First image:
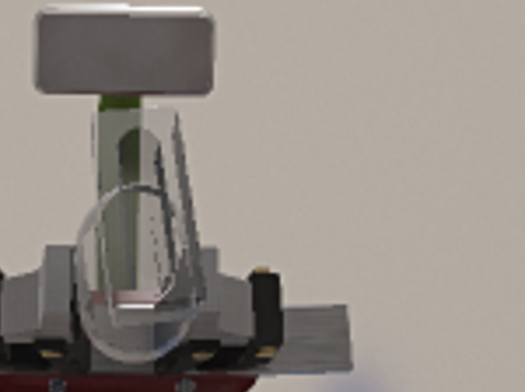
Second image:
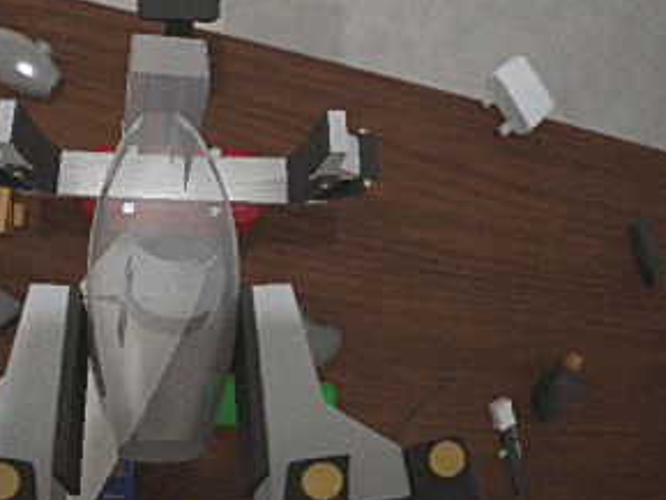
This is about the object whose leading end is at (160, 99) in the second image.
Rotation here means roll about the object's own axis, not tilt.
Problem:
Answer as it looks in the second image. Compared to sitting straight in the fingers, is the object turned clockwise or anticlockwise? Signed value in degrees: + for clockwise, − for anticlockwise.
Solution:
+6.5

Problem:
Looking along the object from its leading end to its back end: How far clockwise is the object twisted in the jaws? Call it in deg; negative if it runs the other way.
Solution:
-6.5

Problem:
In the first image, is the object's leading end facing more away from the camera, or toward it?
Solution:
Toward

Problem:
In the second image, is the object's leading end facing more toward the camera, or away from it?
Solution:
Away
